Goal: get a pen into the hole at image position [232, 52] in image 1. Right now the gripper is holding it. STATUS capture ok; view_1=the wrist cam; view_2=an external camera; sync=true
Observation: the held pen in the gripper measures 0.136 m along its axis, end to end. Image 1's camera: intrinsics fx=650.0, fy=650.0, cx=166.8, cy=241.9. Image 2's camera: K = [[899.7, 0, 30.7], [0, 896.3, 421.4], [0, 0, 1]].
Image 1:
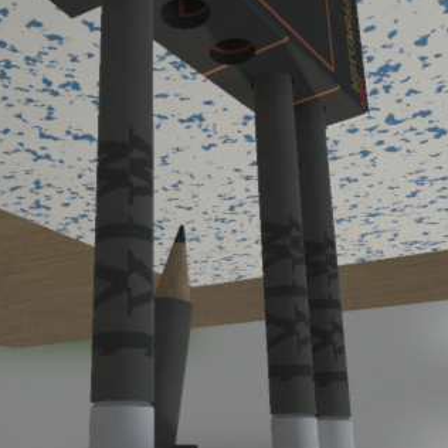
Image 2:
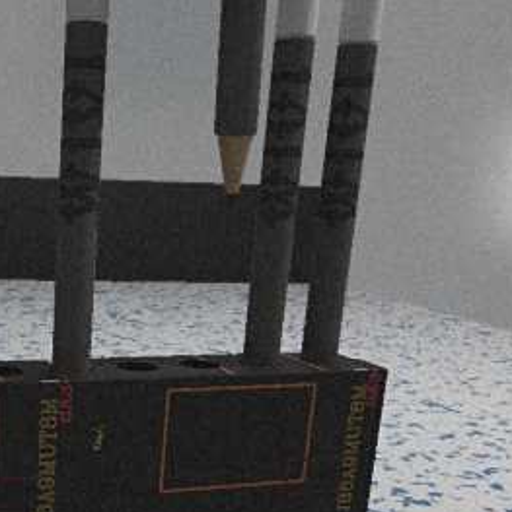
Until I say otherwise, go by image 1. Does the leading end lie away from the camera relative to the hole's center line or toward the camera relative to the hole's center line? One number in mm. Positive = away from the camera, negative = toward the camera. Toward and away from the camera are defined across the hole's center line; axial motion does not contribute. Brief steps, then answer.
Image 1: leading end at (182, 225), hole at (232, 52)
Image 2: leading end at (230, 211), hole at (199, 364)
Let g be the gap along the axis, d the offset away from image 1's camera, and s the offset to the right in image 1
s ≈ -13.8 mm
In image 1 it looks 39.9 mm out along the axis: 0.83 g + 0.55 d + 0.03 s = 39.9
In image 2 it looks 4.4 mm across the axis (right is positive): 0.99 d + 0.12 s = 4.4
Solving: g = 44.5 mm, d = 6.1 mm
Final answer: 6.1
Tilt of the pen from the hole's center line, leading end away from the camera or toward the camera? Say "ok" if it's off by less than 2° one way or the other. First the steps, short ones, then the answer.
Leading end at (182, 225)
30 mm back along its center line: (165, 346)
If it were straight, that would be at (183, 348)
The difference has a component of 0.3 px toward the camera
At about 0.69 px/mm, that's 0.3 / 0.69 = 0.4 mm
Its rear end leans asin(0.4 / 30) = 1° that way, so its leading end points away from the camera
Final answer: ok
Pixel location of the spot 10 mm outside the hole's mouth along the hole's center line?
(234, 86)
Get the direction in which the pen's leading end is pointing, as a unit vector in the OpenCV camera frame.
[0.14, -0.94, 0.30]
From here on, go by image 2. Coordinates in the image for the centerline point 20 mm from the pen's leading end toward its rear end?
(235, 131)
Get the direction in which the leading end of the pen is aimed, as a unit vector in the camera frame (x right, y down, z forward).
[0.02, 0.91, 0.40]
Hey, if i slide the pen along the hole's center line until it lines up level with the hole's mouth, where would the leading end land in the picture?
(215, 376)
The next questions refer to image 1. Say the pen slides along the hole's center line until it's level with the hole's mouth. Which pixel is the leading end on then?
(179, 67)
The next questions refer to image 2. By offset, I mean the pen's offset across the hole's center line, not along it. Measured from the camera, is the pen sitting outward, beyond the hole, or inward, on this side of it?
Inward
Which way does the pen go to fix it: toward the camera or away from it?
Away from the camera, 14.4 mm.
